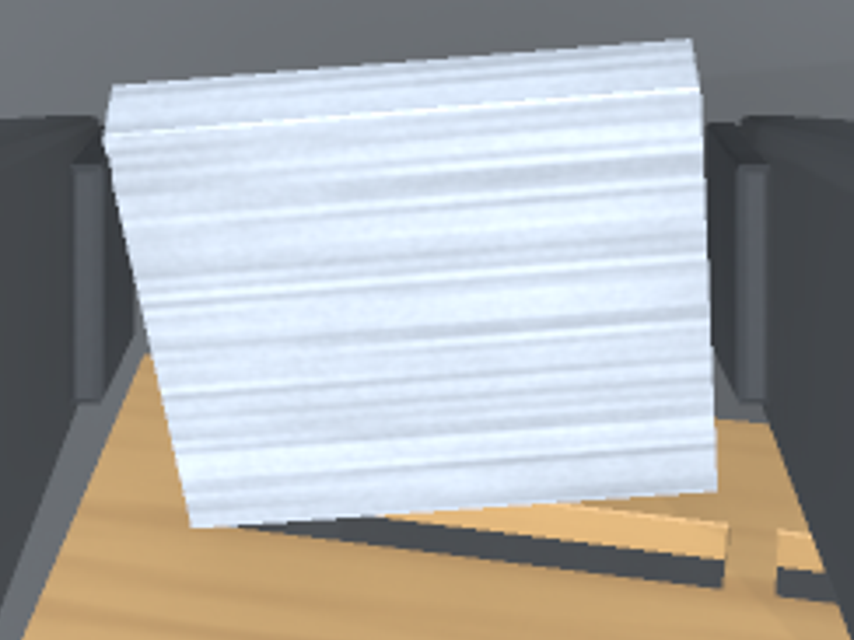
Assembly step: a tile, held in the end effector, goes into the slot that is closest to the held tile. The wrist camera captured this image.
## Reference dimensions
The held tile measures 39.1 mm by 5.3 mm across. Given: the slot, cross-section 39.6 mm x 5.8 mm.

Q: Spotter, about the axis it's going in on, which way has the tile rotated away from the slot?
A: Counterclockwise
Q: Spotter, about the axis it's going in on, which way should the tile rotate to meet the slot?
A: Clockwise
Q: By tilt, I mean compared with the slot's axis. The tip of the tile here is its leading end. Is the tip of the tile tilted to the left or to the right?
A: The tip is tilted to the right.
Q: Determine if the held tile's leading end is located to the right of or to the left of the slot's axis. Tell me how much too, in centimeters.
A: Left, 0.05 cm
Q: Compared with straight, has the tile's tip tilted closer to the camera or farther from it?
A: Farther from the camera.
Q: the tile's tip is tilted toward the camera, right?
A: no
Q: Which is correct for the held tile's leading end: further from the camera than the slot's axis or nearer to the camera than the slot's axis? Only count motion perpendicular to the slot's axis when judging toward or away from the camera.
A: Further
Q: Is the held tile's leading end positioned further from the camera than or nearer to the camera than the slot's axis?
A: Further
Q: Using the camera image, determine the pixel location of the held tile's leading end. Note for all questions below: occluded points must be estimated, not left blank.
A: [452, 483]
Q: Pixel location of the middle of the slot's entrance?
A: [460, 523]
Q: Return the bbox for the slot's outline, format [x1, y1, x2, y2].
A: [197, 463, 727, 587]
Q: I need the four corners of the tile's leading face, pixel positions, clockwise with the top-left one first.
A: [198, 473], [708, 436], [717, 493], [192, 530]
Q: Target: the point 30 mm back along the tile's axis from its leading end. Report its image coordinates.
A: [412, 183]
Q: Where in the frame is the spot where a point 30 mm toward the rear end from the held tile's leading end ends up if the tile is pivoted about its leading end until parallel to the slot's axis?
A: [439, 165]
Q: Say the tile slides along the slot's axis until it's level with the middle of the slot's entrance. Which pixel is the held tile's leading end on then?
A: [454, 512]
